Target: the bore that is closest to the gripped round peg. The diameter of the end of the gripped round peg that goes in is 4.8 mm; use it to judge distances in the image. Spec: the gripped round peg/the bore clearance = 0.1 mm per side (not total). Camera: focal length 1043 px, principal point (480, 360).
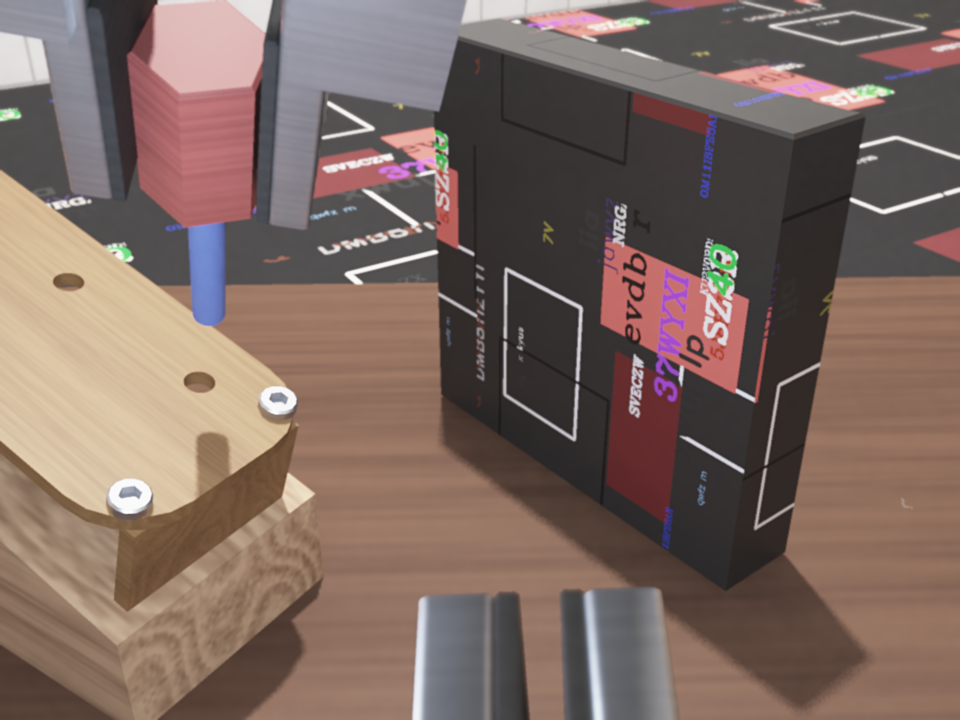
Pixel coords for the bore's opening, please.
(199, 382)

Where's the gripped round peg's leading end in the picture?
(208, 313)

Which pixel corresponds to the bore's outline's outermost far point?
(201, 371)

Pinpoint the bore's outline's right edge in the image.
(215, 384)

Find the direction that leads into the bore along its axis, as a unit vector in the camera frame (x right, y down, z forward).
[-0.27, 0.73, 0.63]

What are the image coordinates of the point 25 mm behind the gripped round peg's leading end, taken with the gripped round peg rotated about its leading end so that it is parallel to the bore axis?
(228, 171)

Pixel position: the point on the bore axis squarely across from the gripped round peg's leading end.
(210, 302)

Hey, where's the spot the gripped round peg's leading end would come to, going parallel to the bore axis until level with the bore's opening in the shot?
(198, 393)

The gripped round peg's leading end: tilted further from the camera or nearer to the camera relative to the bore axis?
further

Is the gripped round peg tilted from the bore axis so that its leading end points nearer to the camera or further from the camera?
further

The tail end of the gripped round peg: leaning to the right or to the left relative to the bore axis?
left

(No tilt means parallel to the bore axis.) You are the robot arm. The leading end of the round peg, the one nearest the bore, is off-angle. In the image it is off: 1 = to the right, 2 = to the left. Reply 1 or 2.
1

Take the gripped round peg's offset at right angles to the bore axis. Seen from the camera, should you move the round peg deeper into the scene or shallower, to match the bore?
Deeper

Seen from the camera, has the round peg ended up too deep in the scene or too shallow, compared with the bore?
Too shallow
